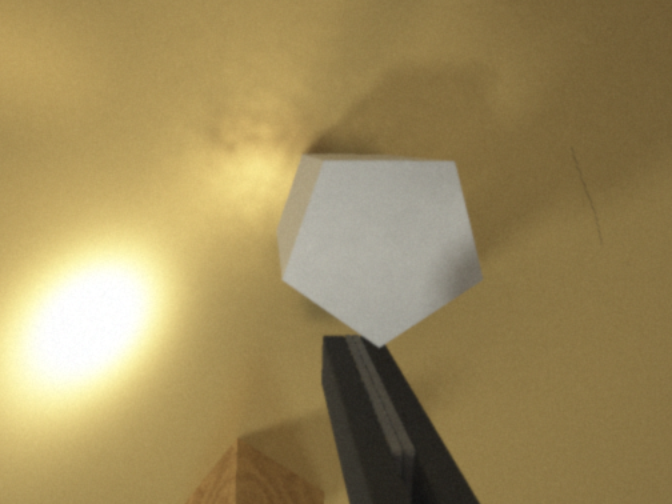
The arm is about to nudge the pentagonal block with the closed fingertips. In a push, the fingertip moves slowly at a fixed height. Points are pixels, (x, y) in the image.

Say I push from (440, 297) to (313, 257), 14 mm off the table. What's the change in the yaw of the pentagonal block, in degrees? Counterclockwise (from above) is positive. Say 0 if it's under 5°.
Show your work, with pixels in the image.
In the image, it goes mostly left.
The center of mass is at (358, 224). Projected to the push's height, it's at (353, 220).
The push's line passes below the center of mass.
Pushing left, below the center of mass, turns it clockwise.
Answer: -37
